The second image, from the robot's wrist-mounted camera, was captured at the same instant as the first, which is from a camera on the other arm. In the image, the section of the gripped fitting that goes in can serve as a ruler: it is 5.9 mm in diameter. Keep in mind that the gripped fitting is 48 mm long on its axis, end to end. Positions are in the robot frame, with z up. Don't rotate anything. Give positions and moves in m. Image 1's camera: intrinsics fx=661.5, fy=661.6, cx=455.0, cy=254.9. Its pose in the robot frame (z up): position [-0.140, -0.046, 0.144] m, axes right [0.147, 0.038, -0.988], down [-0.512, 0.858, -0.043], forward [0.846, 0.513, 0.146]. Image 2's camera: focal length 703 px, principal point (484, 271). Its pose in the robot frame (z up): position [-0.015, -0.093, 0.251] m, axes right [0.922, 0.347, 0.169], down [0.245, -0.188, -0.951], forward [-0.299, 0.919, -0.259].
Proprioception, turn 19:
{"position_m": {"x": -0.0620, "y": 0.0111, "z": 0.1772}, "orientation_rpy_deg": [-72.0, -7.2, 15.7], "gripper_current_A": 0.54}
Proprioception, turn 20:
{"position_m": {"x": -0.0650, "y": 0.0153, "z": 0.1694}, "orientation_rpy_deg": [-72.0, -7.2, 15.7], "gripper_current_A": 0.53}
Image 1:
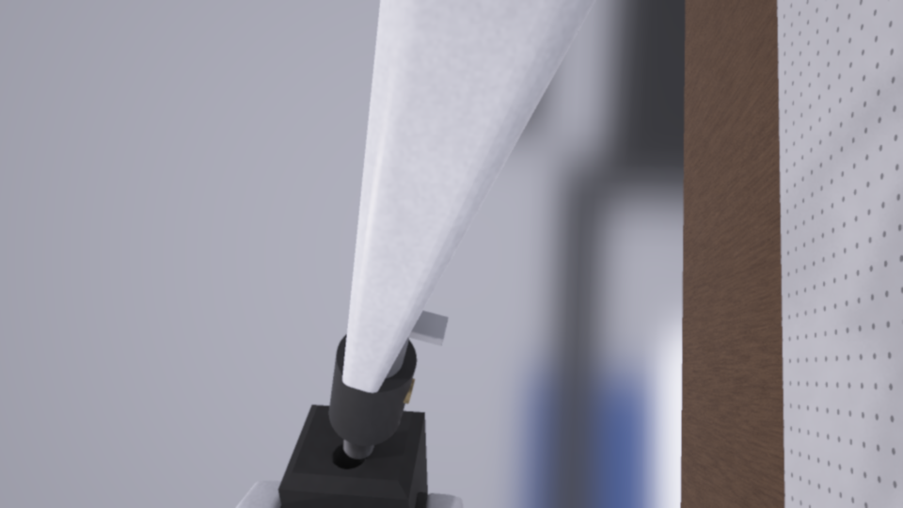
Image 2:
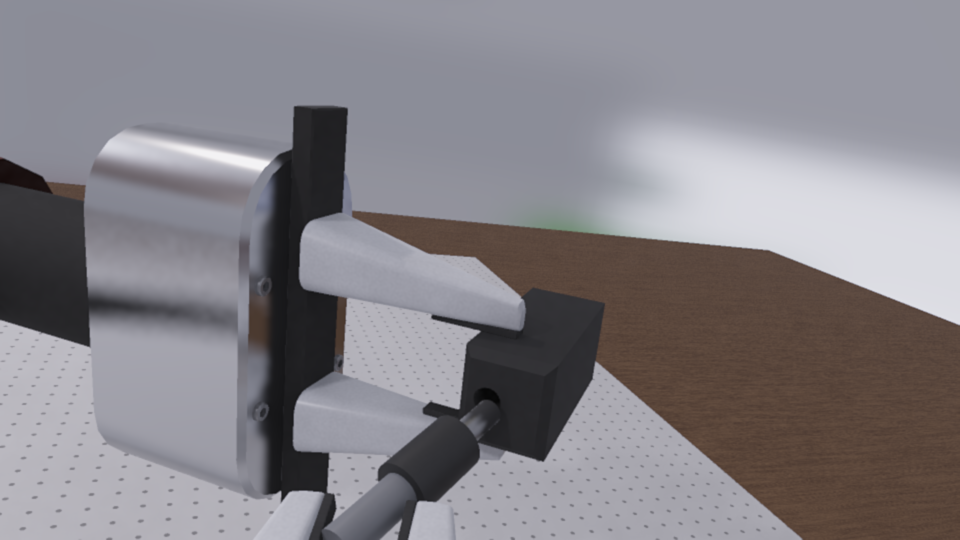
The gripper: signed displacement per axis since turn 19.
{"x": -0.0030, "y": 0.0042, "z": -0.0078}
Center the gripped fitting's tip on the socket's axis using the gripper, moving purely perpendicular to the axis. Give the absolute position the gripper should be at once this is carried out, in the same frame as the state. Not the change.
{"x": -0.0667, "y": 0.0152, "z": 0.1708}
